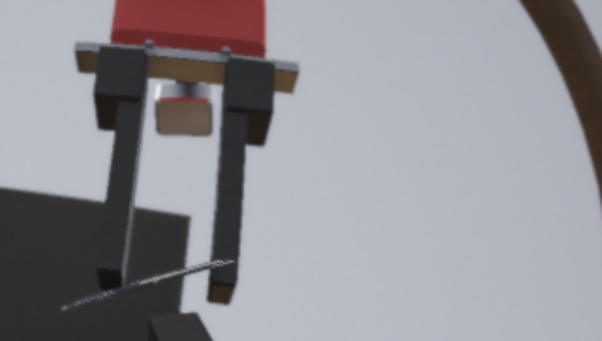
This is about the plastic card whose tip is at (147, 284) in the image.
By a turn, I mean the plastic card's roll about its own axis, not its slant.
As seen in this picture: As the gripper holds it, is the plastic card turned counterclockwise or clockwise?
Counterclockwise
